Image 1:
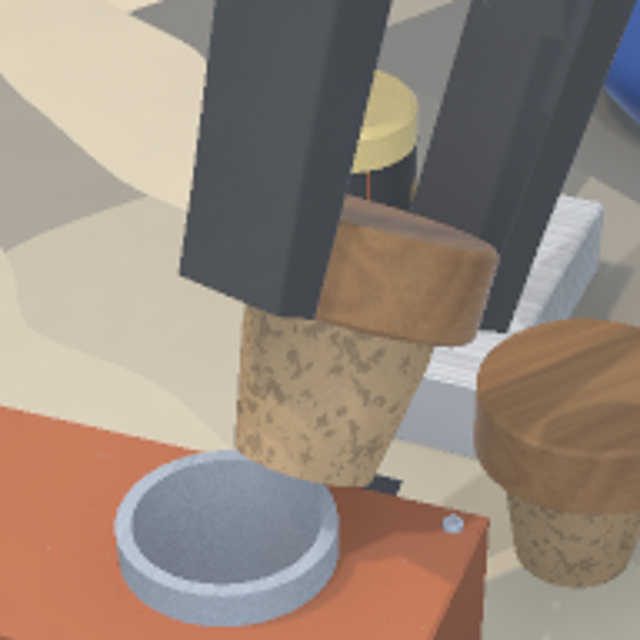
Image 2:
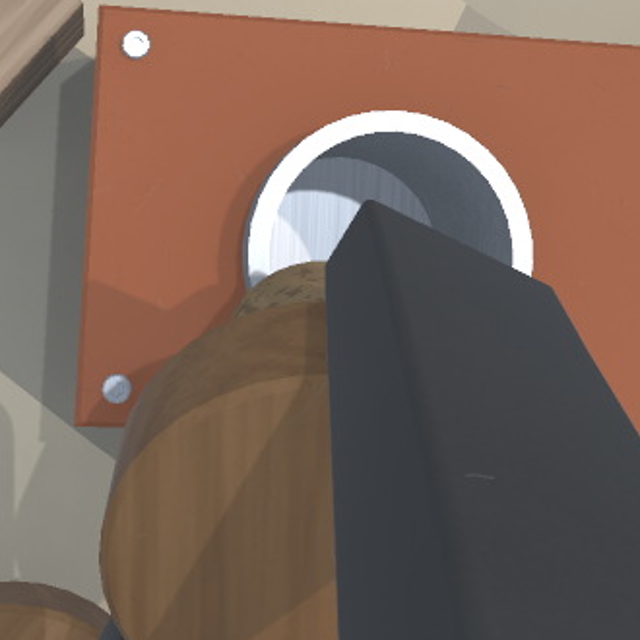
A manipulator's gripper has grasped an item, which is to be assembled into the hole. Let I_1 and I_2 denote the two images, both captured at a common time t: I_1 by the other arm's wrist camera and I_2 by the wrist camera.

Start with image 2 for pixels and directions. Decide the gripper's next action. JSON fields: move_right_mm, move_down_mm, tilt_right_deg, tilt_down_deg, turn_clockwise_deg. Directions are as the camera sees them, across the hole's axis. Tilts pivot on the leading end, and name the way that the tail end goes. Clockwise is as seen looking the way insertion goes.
{"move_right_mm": 10.7, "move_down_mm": -12.2, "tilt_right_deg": 8, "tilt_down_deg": -28, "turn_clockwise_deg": 0}
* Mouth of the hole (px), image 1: (226, 519)
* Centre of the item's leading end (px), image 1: (303, 461)
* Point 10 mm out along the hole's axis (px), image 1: (223, 476)
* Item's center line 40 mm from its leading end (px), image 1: (362, 242)
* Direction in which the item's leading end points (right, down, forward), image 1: [-0.26, 0.90, 0.35]
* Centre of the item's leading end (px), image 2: (323, 346)
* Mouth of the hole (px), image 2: (392, 255)
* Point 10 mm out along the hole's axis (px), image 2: (408, 254)
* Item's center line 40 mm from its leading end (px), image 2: (326, 543)
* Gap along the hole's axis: 6.4 mm
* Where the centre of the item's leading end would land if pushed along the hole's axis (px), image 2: (315, 344)
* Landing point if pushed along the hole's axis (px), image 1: (304, 489)
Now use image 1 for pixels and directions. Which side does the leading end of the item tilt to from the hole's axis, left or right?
Left
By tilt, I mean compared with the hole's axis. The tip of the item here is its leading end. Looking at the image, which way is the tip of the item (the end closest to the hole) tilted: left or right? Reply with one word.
left
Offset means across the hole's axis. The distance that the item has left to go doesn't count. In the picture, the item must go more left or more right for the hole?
More left
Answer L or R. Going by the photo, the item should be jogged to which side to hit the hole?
L
